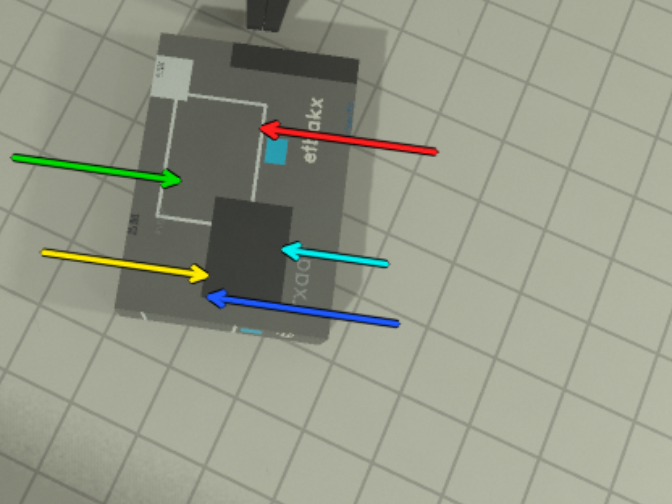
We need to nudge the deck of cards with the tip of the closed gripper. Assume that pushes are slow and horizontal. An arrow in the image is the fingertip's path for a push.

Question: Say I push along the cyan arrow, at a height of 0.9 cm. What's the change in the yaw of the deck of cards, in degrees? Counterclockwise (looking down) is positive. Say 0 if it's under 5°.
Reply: -10

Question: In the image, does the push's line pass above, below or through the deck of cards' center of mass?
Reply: Below it

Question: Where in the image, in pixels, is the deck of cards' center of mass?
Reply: (239, 187)

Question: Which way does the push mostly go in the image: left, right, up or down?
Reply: left

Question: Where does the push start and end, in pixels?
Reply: From (386, 264) to (284, 249)
